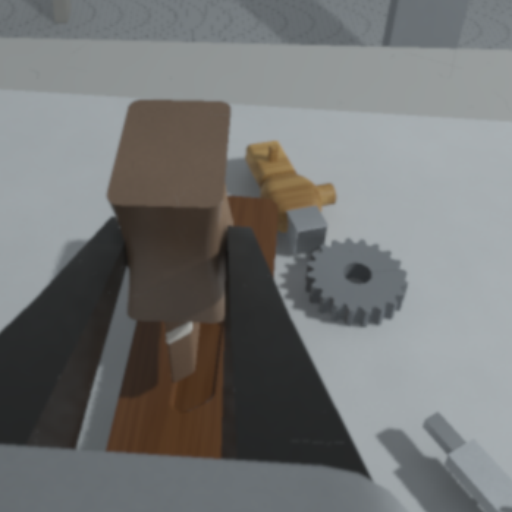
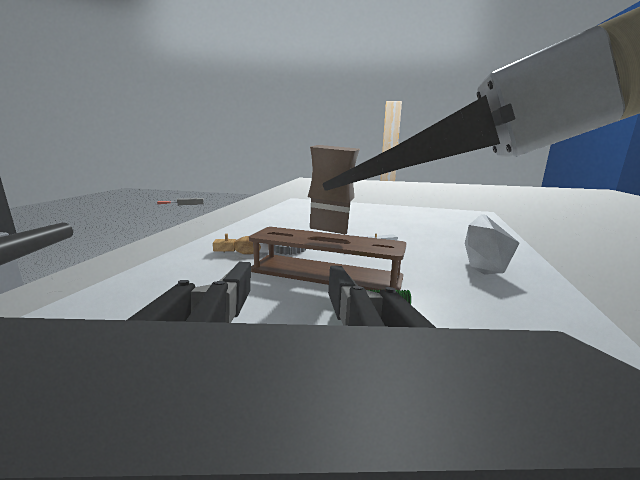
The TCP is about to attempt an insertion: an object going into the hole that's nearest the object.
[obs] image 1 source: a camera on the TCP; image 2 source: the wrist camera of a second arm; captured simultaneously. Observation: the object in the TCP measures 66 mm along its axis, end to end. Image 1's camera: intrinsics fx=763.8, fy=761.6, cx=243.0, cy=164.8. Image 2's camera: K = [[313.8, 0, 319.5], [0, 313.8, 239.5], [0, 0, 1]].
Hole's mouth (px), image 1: (199, 353)
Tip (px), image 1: (188, 333)
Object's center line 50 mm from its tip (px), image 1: (177, 201)
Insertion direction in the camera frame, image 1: [-0.05, 0.78, 0.62]
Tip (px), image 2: (328, 230)
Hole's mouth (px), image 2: (329, 239)
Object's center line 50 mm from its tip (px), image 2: (333, 169)
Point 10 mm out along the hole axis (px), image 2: (329, 228)
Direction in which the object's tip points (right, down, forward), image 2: [-0.06, 0.93, 0.37]
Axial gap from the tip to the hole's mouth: 8.7 mm
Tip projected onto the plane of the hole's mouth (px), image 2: (328, 240)
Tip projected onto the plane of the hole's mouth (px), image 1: (188, 353)
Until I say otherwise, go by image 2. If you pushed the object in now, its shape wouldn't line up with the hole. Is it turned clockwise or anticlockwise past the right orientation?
It's turned anticlockwise past it.
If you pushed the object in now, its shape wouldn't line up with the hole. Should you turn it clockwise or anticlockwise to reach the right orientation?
Turn it clockwise.
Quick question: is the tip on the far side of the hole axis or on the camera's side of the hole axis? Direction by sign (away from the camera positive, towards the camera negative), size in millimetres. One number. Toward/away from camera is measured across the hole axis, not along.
-2.8
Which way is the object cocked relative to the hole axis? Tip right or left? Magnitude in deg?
Left, 3 degrees
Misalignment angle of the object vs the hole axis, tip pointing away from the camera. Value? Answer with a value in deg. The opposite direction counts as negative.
4
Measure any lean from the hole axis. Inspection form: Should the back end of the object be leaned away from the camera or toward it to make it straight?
The back end should be leaned 4° away from the camera.
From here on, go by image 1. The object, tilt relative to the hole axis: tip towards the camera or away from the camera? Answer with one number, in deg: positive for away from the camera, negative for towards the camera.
4
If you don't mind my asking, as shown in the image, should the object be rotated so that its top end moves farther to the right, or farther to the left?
Its top end should move 3° farther to the right.
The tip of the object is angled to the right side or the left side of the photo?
It is angled to the right side.
